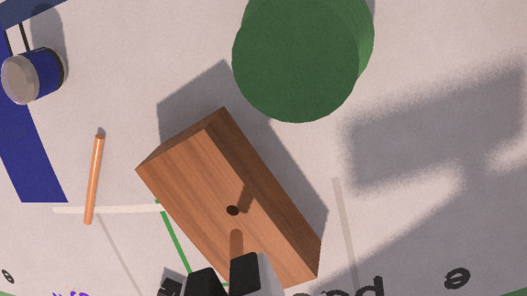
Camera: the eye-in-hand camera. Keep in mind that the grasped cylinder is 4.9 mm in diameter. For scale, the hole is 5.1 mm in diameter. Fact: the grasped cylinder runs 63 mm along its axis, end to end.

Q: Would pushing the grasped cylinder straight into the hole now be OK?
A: Not yet. Swing the grasped cylinder's back end 9° left and 18° away from the camera, pivoting on its tip. Shift the grasped cylinder 5.0 mm left and 3.6 mm towards the camera. Then push it straight in.

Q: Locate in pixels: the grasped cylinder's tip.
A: (236, 234)

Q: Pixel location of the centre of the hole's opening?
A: (232, 210)

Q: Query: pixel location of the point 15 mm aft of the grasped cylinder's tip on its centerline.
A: (236, 253)

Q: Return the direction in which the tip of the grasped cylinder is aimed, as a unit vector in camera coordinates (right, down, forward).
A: [0.00, 0.00, 1.00]

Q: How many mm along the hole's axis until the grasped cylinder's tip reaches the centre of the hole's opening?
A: 8.1 mm

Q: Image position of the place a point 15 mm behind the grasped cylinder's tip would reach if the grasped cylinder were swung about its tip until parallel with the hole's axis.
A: (225, 260)

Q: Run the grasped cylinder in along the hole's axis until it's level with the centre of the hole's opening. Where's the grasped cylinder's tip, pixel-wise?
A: (241, 221)
